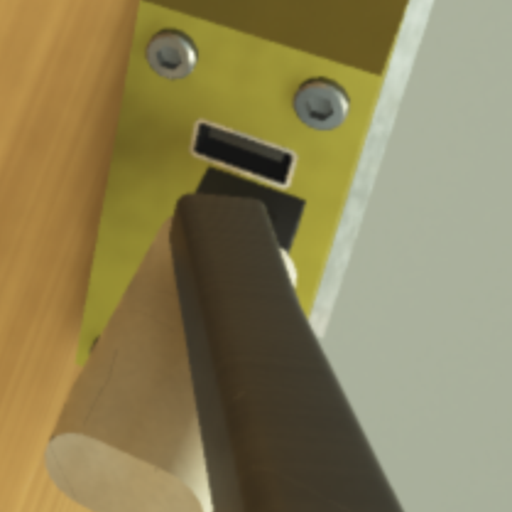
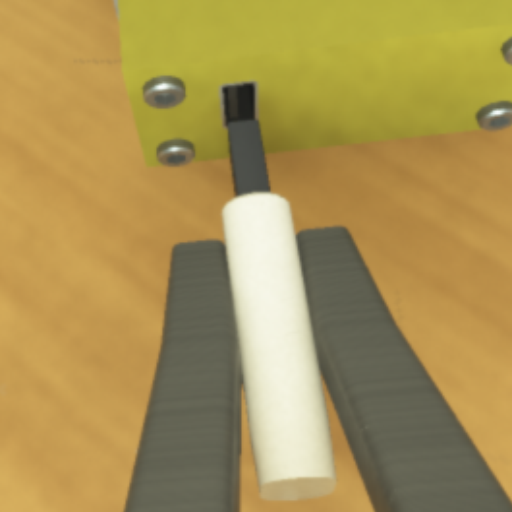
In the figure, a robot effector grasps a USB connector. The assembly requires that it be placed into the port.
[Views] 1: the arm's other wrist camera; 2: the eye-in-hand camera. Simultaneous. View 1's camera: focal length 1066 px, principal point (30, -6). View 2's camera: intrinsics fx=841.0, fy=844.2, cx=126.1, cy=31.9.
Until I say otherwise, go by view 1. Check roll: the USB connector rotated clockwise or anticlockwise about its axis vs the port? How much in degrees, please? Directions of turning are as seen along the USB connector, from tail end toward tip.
0 deg
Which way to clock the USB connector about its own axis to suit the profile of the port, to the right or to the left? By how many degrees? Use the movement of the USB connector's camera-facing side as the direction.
0 deg
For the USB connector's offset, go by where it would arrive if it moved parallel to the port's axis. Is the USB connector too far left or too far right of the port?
right
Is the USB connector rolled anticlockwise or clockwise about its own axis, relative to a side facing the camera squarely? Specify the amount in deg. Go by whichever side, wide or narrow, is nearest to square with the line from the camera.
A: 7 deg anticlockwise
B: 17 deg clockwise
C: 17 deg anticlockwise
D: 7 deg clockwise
A
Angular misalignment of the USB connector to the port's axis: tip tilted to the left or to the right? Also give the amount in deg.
left, 1 deg
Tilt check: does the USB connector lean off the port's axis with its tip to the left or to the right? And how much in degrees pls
left, 1 deg
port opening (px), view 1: (242, 153)
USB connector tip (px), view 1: (253, 196)
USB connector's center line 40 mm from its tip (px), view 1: (142, 442)
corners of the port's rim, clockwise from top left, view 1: (199, 121), (294, 154), (285, 185), (192, 152)
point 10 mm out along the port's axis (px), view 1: (219, 195)
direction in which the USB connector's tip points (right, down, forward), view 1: [0.42, -0.39, 0.82]
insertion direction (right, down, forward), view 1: [0.43, -0.38, 0.82]
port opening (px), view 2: (239, 105)
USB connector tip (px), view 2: (243, 141)
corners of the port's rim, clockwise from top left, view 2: (222, 86), (254, 82), (255, 123), (225, 127)
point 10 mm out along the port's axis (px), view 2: (248, 163)
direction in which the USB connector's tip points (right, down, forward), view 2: [-0.05, -0.79, 0.61]
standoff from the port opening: 8 mm
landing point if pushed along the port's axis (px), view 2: (236, 93)
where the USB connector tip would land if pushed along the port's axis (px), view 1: (270, 161)
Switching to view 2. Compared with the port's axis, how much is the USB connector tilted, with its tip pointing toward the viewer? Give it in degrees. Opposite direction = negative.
-1
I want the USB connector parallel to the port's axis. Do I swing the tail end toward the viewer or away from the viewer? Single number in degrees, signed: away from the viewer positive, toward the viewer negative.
1
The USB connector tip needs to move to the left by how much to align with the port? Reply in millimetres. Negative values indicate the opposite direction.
0
